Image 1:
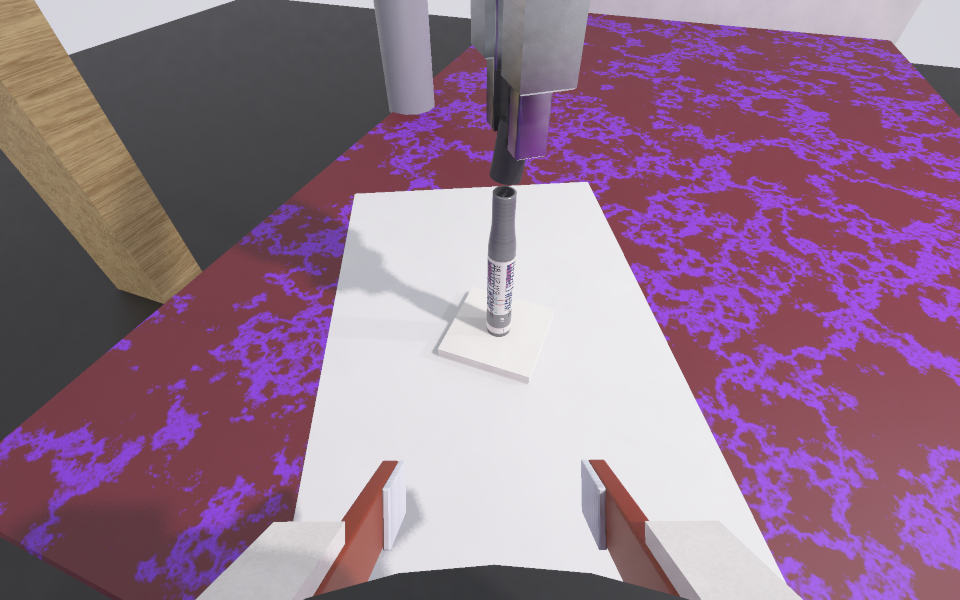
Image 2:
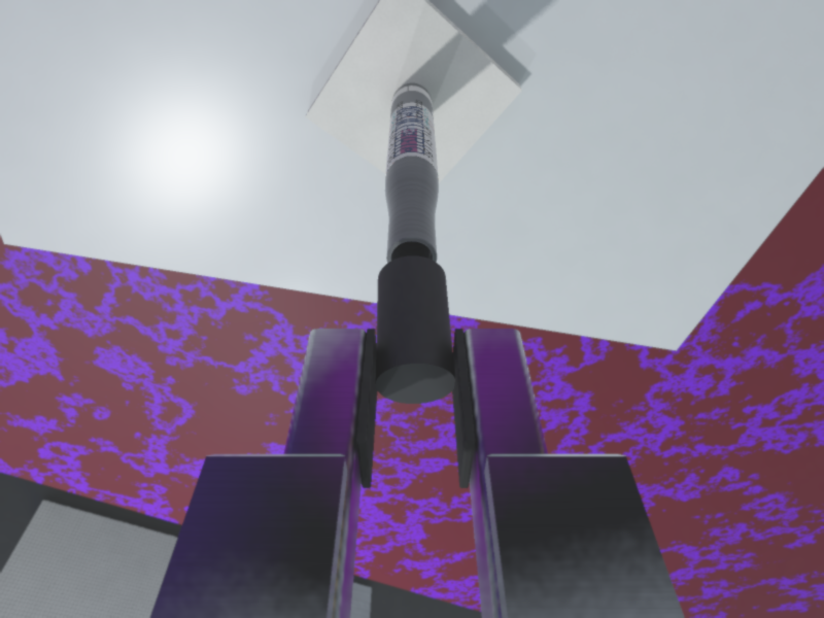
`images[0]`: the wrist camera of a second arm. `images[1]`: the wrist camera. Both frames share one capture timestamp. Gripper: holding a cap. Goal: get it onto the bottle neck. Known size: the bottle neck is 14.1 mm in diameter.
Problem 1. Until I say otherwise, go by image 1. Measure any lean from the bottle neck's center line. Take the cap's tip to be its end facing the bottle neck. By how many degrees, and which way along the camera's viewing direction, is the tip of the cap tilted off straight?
5° toward the camera

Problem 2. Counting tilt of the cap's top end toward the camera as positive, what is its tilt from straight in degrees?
-5°

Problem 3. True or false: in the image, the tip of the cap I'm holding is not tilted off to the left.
False

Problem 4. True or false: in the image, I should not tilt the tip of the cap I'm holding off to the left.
True

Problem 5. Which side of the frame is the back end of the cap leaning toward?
Right
